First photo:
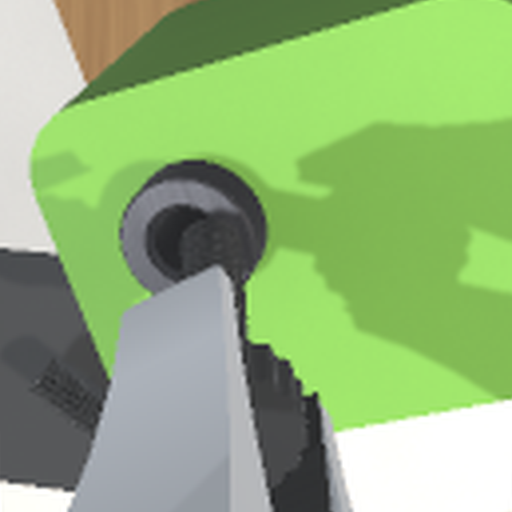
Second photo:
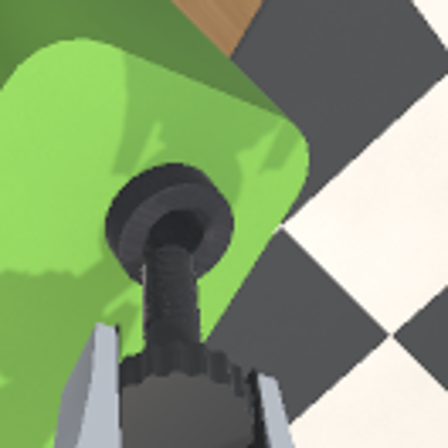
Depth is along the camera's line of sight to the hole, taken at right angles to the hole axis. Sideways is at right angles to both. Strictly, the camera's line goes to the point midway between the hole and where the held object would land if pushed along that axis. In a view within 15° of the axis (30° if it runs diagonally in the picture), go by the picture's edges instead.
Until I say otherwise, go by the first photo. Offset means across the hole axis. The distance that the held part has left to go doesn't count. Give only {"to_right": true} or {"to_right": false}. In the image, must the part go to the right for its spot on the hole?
{"to_right": false}
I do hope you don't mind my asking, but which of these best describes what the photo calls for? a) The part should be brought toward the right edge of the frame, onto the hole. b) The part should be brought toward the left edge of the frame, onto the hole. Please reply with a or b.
b
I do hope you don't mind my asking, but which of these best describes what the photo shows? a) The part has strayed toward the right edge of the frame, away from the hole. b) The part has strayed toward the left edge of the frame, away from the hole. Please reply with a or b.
a
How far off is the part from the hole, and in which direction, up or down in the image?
1.4 mm up
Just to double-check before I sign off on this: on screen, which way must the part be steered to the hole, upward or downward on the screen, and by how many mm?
Downward, 1.4 mm
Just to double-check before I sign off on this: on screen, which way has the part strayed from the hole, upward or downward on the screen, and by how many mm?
Upward, 1.4 mm
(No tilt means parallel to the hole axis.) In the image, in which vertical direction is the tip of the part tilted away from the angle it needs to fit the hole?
Up
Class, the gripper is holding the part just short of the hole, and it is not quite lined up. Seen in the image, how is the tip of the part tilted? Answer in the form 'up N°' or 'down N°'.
up 12°
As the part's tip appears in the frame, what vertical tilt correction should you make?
Tip tilted down
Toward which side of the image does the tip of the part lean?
Left
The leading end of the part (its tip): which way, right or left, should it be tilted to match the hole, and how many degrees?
Right, 16°
